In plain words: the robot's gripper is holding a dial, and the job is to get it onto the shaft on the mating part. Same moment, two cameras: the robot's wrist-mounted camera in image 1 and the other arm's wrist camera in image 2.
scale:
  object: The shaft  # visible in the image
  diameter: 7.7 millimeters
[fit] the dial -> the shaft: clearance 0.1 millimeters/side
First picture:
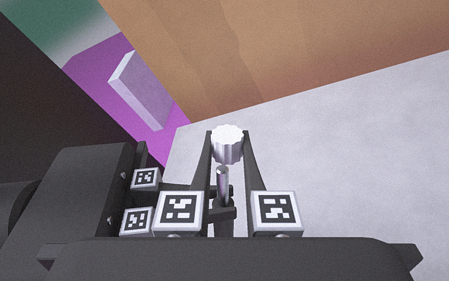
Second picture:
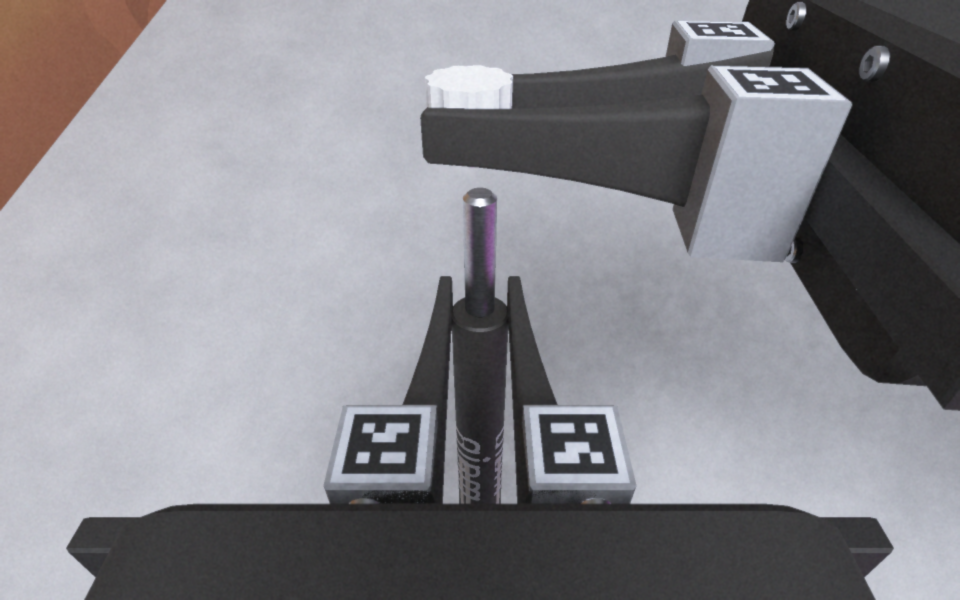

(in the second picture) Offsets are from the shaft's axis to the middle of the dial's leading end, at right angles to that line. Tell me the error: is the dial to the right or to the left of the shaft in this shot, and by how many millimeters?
To the left, 2.1 millimeters
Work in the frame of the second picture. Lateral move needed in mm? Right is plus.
2.1 mm
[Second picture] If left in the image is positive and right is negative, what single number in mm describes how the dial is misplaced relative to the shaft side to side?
+2.1 mm
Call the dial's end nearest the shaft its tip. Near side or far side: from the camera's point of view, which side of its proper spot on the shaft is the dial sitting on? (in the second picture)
Far side
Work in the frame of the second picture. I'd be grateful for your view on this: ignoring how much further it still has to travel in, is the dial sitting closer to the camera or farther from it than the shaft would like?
farther
